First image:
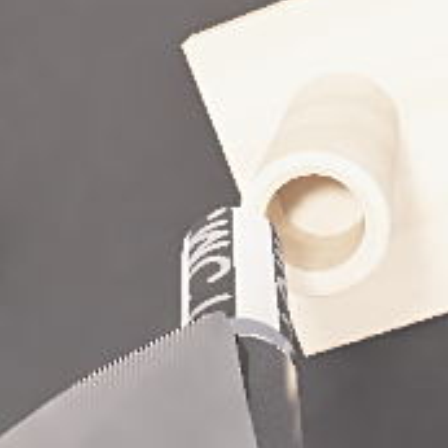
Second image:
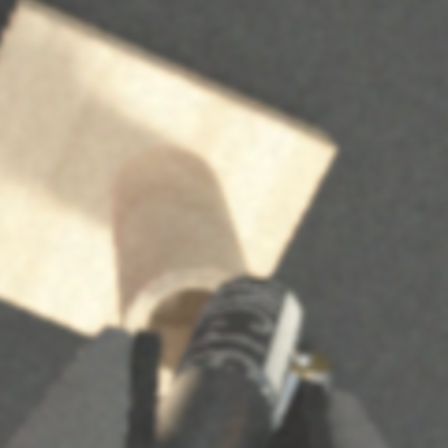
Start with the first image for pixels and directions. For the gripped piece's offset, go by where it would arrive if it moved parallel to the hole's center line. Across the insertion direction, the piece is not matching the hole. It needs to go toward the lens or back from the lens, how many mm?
Toward the lens, 3.0 mm.
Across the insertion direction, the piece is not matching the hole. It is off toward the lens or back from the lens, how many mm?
Back from the lens, 3.0 mm.
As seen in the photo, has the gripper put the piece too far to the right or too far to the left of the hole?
It has put it too far to the left.
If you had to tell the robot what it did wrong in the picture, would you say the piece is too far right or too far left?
I'd say it's too far left.
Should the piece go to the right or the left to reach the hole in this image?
The right
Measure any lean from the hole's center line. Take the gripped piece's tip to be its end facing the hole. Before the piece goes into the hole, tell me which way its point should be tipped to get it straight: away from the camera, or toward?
Away
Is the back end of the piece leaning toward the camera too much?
No
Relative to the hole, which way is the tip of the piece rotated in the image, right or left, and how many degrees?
Left, 12.4 degrees
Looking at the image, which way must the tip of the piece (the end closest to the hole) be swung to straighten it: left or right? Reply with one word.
right
